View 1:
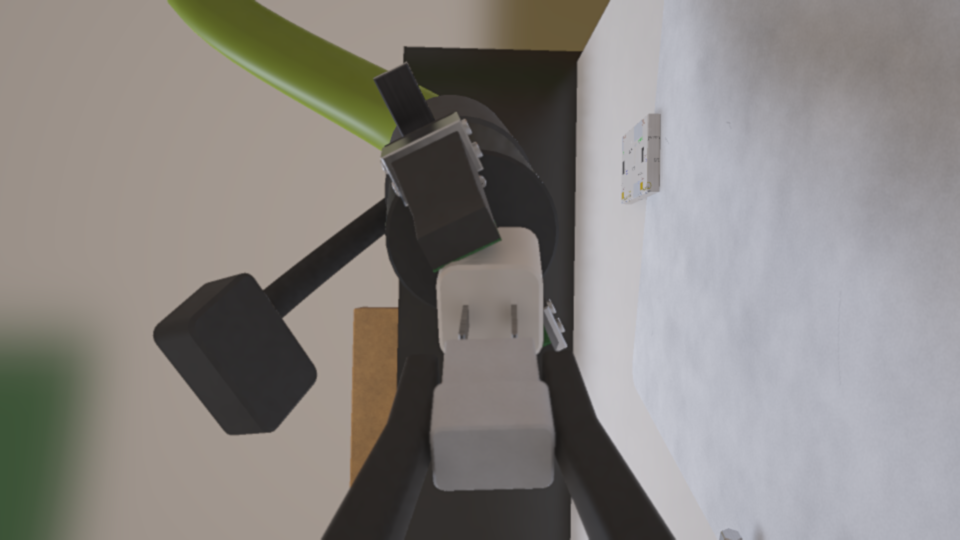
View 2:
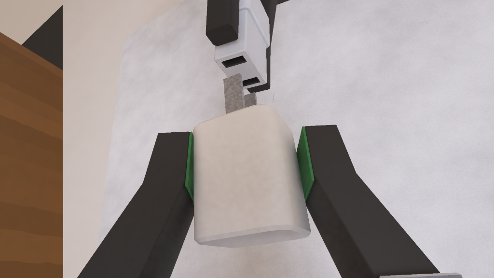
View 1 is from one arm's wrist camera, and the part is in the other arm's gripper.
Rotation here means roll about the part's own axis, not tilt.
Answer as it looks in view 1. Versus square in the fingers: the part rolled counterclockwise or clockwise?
clockwise
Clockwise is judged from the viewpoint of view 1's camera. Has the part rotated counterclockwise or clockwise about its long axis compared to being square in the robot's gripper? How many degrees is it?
clockwise, 23°
